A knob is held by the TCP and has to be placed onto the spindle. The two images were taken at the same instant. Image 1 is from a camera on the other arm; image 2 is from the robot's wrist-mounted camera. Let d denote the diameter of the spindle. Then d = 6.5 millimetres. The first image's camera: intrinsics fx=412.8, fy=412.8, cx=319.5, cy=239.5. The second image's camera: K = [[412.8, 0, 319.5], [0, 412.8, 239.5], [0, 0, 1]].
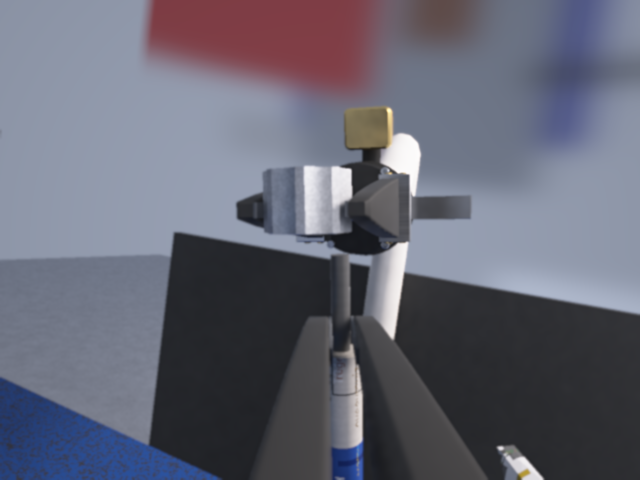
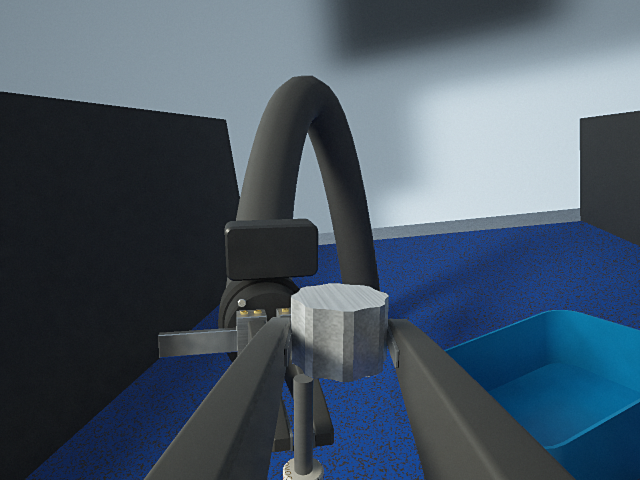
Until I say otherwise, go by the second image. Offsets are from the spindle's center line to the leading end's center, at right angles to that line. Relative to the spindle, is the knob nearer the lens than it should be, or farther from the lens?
Nearer
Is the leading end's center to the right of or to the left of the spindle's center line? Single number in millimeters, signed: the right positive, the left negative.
11.6
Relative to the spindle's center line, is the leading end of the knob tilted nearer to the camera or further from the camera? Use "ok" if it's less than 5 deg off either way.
ok
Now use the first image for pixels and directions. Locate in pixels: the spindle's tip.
[339, 254]
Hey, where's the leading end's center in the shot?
[307, 232]
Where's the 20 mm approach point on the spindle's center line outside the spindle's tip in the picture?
[339, 195]
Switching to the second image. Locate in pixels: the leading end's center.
[339, 359]
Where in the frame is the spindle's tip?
[303, 378]
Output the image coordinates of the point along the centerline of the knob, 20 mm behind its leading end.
[340, 299]
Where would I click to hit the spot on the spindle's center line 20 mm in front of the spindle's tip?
[303, 320]
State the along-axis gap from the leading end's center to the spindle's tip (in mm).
7.6 mm
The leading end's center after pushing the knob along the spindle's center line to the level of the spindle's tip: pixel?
[338, 381]
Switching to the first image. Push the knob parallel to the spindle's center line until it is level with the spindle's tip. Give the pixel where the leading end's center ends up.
[308, 253]
